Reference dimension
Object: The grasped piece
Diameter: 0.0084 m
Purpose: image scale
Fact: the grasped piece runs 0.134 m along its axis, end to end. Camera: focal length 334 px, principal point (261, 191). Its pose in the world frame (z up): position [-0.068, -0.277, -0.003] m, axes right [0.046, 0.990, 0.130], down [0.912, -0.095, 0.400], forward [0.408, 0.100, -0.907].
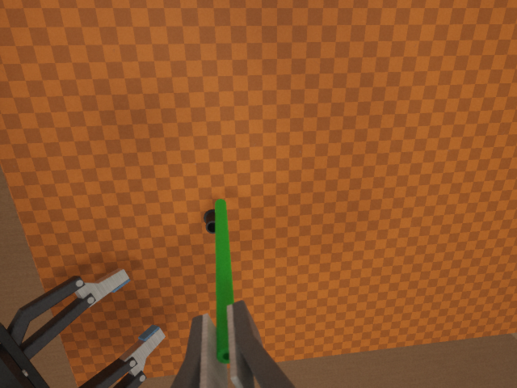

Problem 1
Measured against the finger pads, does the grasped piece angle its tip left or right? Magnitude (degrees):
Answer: 0°
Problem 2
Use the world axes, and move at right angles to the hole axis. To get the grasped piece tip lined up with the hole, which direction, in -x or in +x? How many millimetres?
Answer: +x, 24.0 mm
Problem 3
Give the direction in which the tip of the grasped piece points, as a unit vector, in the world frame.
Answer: [0.00, 0.00, -1.00]
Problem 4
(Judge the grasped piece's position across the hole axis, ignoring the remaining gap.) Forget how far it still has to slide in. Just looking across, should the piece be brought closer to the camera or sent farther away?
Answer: farther away
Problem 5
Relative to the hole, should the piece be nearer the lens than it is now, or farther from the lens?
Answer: Farther
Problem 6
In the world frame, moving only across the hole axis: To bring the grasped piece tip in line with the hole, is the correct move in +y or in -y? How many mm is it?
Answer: -y, 8.1 mm
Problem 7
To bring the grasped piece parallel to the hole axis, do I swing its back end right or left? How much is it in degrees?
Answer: 0°
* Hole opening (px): (213, 227)
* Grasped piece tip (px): (220, 204)
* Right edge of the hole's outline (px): (218, 227)
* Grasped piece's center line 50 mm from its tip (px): (222, 239)
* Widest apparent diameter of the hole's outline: 11 px
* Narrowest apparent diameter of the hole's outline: 10 px
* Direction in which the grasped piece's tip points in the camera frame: [-0.13, -0.40, 0.91]
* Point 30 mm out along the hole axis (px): (213, 248)
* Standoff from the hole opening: 8.4 mm
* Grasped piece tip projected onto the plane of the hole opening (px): (220, 199)
